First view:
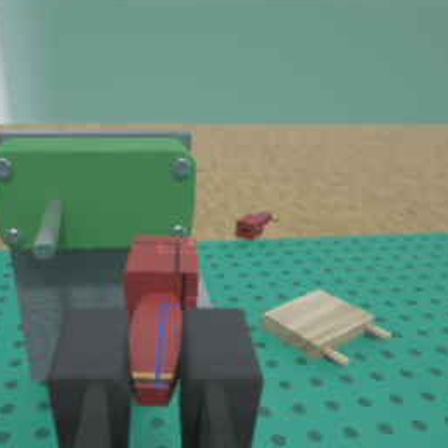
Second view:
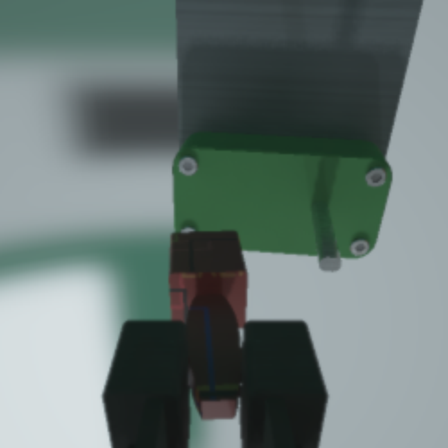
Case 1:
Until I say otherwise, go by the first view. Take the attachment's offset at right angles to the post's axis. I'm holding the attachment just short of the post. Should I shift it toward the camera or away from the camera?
I should shift it toward the camera.

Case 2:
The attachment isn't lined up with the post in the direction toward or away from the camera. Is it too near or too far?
Too far

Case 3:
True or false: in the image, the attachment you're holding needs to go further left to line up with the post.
True

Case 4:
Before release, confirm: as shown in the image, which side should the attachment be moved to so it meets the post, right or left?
Left

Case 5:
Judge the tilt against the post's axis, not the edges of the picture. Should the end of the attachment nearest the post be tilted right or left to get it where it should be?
left

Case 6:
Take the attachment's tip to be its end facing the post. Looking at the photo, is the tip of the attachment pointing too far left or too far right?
It's pointing too far right.
